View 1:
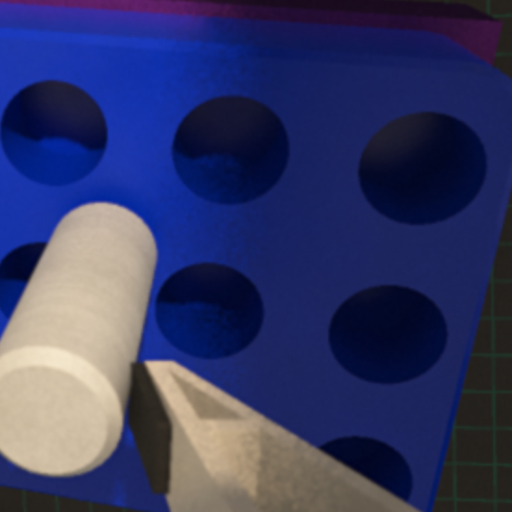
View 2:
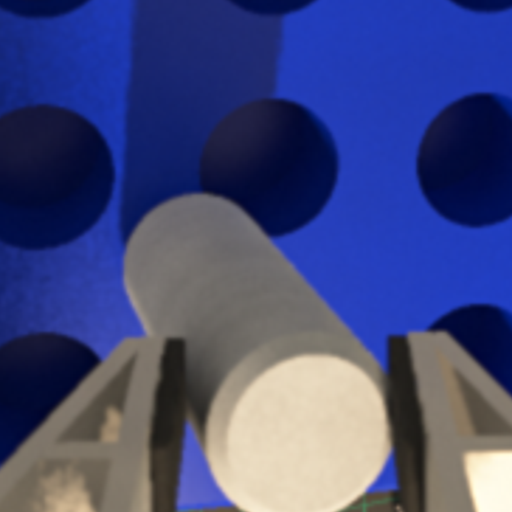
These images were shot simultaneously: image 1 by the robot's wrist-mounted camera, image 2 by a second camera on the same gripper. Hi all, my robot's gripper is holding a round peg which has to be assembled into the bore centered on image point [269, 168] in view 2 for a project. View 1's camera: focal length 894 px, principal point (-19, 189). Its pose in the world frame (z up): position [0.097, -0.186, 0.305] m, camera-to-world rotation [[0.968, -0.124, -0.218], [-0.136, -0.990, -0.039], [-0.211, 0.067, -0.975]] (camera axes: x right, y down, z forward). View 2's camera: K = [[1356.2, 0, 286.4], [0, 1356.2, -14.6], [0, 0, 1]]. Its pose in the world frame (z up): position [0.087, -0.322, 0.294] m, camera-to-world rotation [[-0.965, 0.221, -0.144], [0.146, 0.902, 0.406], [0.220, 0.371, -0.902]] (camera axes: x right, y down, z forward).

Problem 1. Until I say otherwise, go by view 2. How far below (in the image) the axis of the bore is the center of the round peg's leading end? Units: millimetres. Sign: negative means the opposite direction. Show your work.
Tip at (192, 260), bore at (269, 168)
Gap along the axis ≈ 3.6 mm
Pushed straight in, it lands at (188, 253)
Its miss has a component of 78.8 px toward the bottom of the picture
Scale that way ≈ 6.55 px/mm
Offset = 78.8 / 6.55 = 12.0 mm
Answer: 12.0
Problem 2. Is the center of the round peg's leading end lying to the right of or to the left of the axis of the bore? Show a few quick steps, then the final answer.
Tip at (192, 260), bore at (269, 168)
Gap along the axis ≈ 3.6 mm
Pushed straight in, it lands at (188, 253)
Its miss has a component of 82.3 px to the left
Scale that way ≈ 6.64 px/mm
Offset = 82.3 / 6.64 = 12.4 mm
Answer: Left
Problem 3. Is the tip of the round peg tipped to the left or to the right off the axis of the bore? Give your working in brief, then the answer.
Tip at (192, 260)
50 mm back along its center line: (282, 397)
If it were straight, that would be at (267, 404)
The difference has a component of 15.0 px to the right
At about 8.92 px/mm, that's 15.0 / 8.92 = 1.7 mm
Its rear end leans asin(1.7 / 50) = 2° that way, so its tip points to the left
Answer: Left
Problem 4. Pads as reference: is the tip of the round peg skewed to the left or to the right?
Left
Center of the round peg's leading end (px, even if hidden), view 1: (104, 249)
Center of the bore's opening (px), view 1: (43, 289)
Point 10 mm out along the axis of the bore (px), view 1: (34, 311)
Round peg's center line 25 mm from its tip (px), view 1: (84, 305)
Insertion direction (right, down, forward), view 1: [0.23, -0.32, 0.92]
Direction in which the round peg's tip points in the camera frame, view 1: [0.26, -0.33, 0.91]
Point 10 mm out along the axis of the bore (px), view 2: (285, 186)
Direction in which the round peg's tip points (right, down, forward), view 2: [-0.27, -0.11, 0.96]
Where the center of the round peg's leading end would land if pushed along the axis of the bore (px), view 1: (106, 242)
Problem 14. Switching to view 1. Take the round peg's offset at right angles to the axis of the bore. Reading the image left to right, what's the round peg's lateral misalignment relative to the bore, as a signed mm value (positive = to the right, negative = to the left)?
+9.1 mm
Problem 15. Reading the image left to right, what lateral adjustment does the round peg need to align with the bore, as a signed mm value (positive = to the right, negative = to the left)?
-9.1 mm
